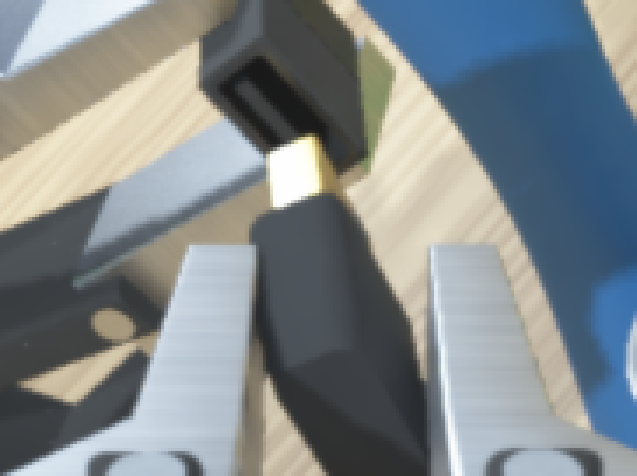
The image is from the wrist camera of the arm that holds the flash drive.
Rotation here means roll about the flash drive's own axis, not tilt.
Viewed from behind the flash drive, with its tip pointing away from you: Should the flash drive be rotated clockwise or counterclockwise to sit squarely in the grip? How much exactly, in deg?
24° clockwise
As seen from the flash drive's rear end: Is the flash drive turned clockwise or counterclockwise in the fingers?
Counterclockwise
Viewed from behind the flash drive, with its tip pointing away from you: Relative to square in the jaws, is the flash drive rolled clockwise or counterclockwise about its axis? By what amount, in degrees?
24° counterclockwise
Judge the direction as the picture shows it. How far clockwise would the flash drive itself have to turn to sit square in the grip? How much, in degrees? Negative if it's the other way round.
24
